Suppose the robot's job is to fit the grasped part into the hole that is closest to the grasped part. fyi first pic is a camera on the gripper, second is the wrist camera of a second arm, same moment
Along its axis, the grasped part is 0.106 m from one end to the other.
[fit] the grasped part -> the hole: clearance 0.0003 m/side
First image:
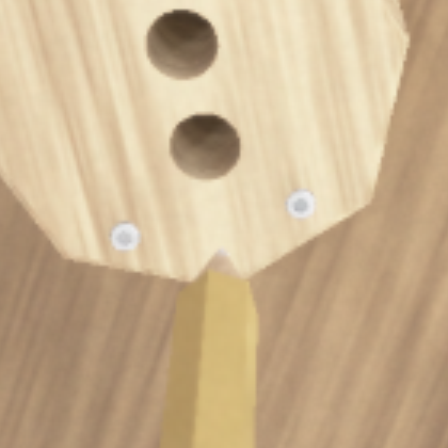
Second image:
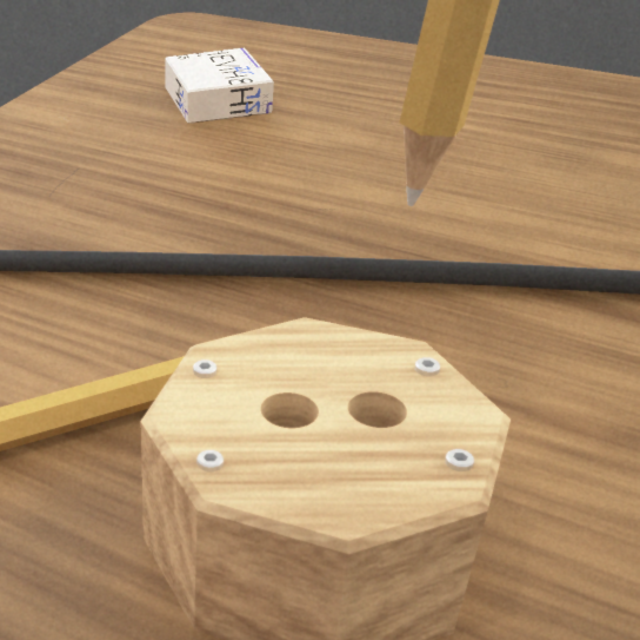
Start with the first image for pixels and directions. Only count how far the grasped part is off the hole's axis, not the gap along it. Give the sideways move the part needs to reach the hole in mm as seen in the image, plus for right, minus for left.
-3.5 mm
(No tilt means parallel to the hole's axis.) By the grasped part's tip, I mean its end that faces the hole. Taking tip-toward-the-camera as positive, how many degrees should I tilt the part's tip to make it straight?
-4.6 degrees
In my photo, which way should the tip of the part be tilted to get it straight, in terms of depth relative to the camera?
Away from the camera
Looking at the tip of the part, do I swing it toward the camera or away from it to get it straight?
Away
